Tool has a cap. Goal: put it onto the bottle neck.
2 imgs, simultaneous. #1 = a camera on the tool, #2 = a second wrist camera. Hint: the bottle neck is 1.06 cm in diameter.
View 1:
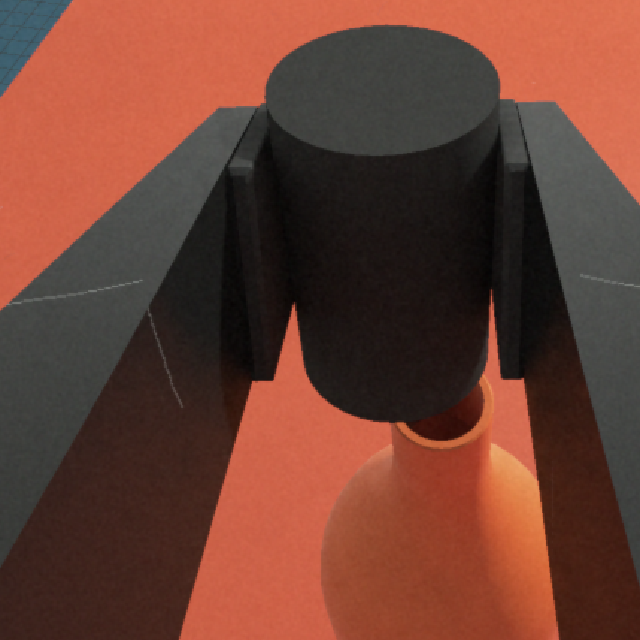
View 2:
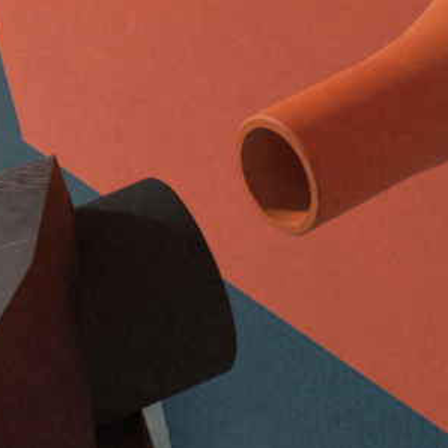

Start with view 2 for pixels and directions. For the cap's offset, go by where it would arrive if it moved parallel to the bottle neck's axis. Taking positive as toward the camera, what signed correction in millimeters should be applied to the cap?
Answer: +1.6 mm
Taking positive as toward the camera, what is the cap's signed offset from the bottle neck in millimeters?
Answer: -1.6 mm
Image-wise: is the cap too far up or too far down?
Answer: Too far down
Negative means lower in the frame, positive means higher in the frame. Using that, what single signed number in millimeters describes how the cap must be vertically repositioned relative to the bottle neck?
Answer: +3.7 mm
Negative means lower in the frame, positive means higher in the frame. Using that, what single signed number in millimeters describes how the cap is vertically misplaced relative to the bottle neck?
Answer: -3.7 mm
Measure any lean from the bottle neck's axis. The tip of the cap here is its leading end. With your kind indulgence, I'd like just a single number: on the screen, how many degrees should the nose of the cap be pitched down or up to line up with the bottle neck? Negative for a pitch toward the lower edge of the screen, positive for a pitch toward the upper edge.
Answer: +4.8°
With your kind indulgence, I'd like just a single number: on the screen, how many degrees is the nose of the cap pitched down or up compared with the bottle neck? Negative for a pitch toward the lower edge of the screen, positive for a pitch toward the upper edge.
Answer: -4.8°
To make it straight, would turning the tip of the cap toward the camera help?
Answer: No
